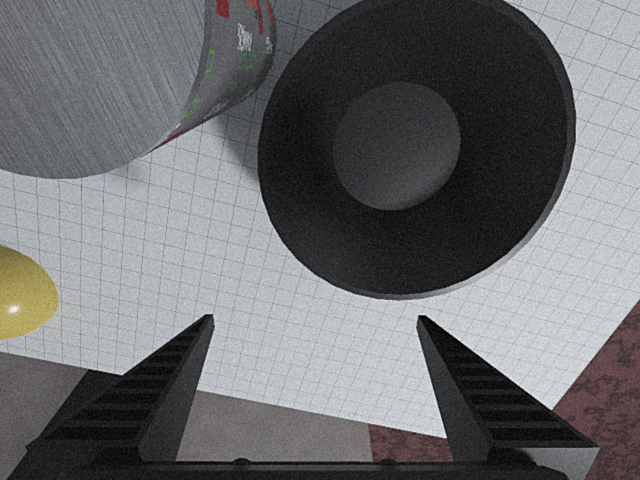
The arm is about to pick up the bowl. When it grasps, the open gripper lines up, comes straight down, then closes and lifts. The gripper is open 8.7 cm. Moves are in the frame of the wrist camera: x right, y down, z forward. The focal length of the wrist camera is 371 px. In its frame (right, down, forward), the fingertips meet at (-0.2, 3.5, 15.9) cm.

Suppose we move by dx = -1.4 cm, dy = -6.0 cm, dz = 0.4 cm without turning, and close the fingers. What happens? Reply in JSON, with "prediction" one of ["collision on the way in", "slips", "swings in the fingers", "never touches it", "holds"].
{"prediction": "swings in the fingers"}

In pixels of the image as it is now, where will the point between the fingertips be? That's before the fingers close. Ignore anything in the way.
(285, 181)
